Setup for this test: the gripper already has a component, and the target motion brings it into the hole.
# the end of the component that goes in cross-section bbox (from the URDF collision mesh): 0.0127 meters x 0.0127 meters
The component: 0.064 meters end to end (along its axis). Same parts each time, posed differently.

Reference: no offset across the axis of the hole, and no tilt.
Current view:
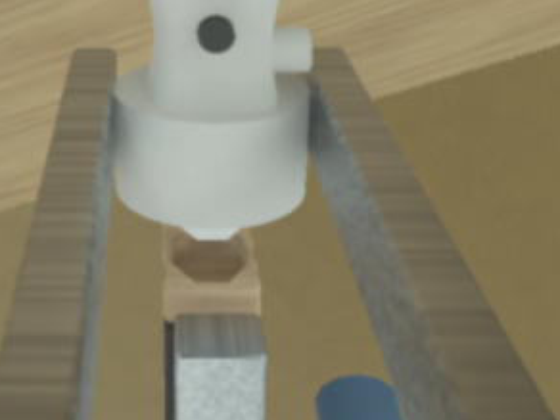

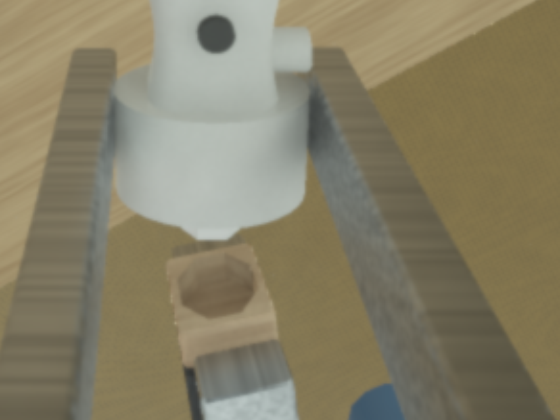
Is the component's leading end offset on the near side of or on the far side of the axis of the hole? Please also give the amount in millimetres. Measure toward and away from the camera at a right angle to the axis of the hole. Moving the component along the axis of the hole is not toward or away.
4.1 mm to the far side

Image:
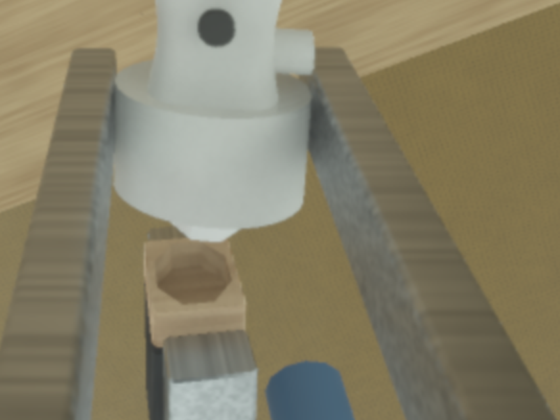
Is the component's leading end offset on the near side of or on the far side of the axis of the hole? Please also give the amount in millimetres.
0.3 mm to the near side

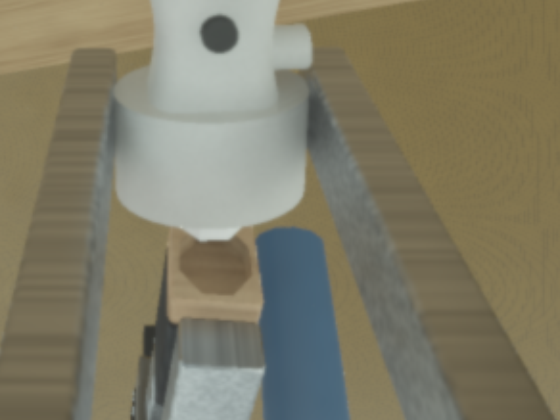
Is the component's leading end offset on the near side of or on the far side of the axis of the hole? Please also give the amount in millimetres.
0.9 mm to the near side

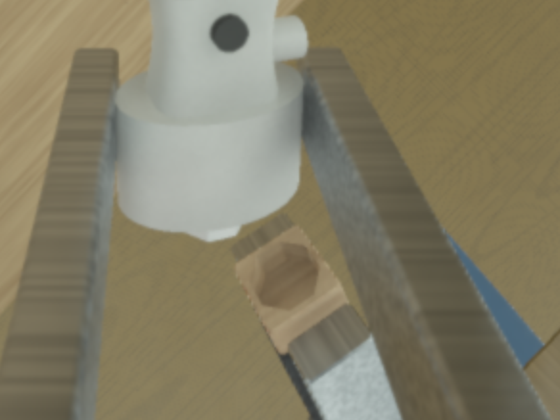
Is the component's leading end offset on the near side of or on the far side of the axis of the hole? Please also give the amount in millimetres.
3.6 mm to the near side

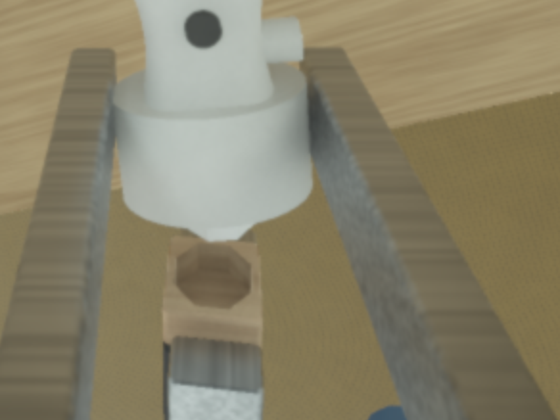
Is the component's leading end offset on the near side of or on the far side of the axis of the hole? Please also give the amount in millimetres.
3.8 mm to the far side

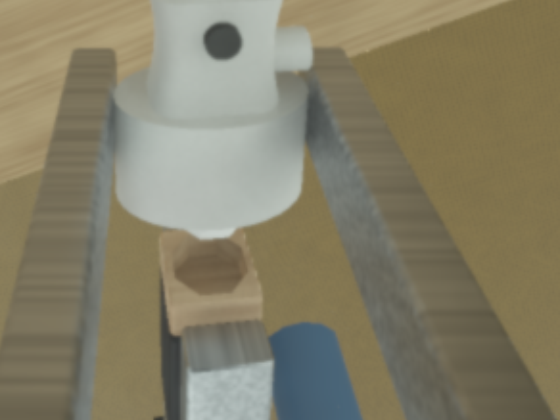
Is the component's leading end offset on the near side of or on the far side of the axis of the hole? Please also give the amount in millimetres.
0.1 mm to the near side

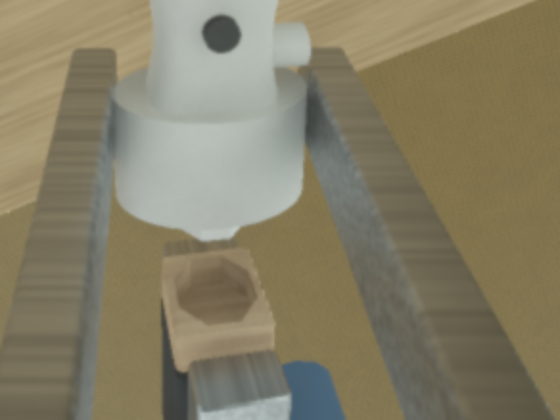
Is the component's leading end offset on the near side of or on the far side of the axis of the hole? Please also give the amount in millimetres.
6.9 mm to the far side
